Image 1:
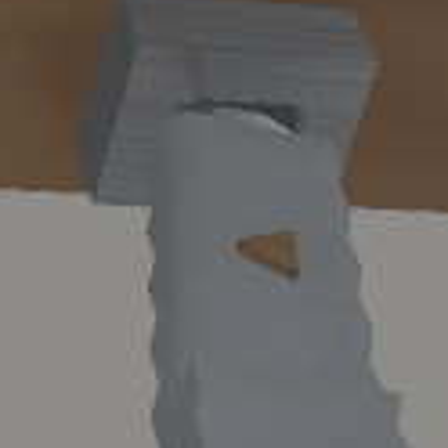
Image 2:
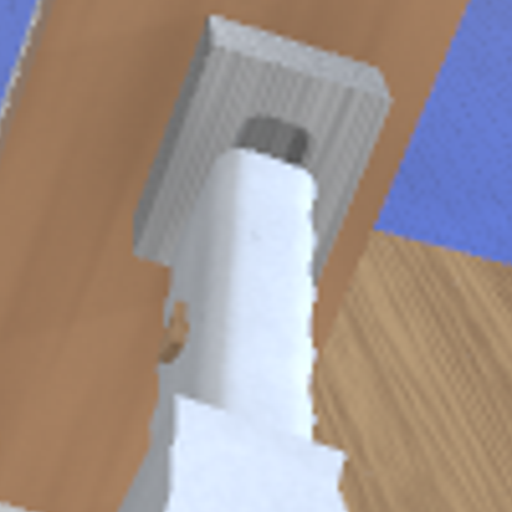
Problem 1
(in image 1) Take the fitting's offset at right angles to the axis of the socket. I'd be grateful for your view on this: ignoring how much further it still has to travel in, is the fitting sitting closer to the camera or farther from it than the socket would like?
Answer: closer
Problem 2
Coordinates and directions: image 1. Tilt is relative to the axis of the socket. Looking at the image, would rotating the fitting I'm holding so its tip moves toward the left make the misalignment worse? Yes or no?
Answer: No
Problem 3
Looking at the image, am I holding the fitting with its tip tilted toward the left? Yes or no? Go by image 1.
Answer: No
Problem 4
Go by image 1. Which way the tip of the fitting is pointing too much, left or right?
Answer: It points too much to the right.
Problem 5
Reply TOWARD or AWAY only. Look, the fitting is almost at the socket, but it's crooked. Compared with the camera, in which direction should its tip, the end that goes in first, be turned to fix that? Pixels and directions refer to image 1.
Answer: TOWARD
